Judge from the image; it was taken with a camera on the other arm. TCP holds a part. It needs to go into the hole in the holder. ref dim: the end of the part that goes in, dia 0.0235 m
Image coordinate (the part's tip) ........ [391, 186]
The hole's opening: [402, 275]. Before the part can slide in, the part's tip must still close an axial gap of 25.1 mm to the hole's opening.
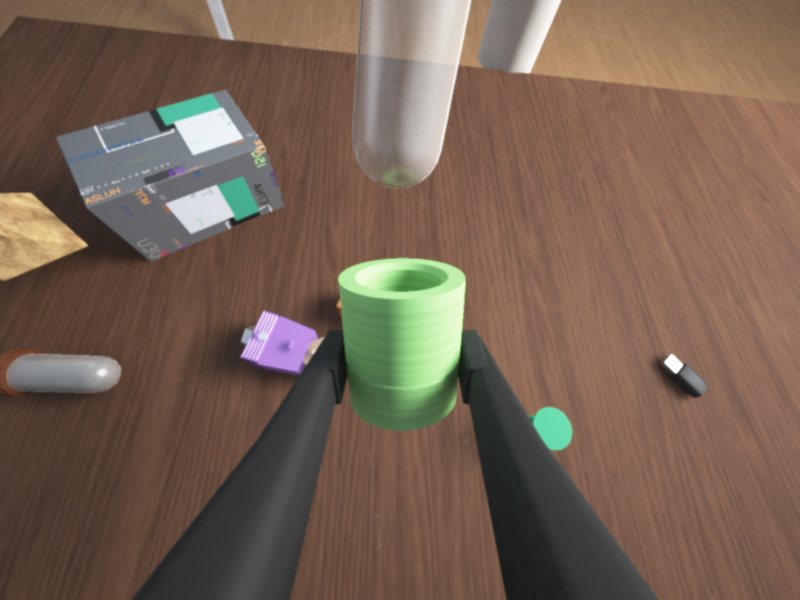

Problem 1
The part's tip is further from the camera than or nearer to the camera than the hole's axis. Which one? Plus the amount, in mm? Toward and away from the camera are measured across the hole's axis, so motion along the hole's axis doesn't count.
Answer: Further, 4 mm
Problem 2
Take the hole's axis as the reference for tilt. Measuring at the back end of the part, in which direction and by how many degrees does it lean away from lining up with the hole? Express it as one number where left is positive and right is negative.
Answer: -8.9°
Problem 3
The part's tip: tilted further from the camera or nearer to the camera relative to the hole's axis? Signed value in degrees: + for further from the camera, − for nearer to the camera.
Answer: 9.8
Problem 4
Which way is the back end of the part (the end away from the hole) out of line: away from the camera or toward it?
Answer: Toward it
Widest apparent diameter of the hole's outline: 80 px
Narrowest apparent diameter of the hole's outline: 25 px
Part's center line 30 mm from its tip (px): [408, 53]
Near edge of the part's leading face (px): [391, 188]
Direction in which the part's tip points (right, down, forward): [-0.16, 0.82, 0.54]
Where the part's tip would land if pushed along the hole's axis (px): [393, 271]
